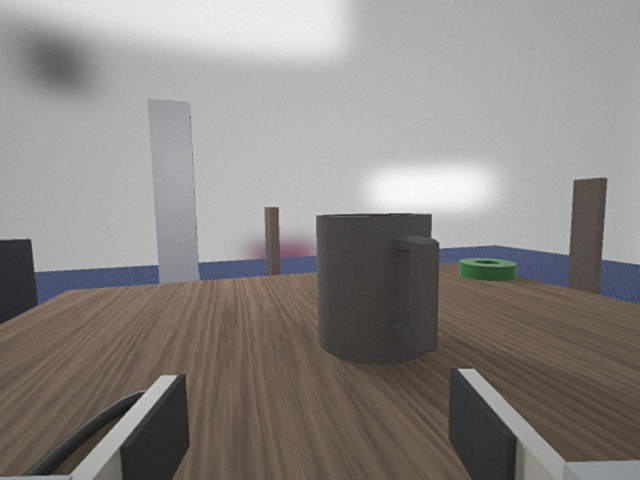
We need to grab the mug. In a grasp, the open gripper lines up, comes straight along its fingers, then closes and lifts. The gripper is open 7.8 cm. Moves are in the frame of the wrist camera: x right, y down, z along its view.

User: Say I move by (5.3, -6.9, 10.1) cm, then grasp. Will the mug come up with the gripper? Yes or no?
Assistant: No

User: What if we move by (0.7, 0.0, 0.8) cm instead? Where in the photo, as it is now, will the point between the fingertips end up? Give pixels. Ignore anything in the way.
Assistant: (340, 393)

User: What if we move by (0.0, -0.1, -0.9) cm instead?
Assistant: (319, 419)

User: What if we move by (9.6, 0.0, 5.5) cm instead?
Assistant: (523, 346)

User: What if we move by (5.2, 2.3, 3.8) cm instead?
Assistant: (444, 414)
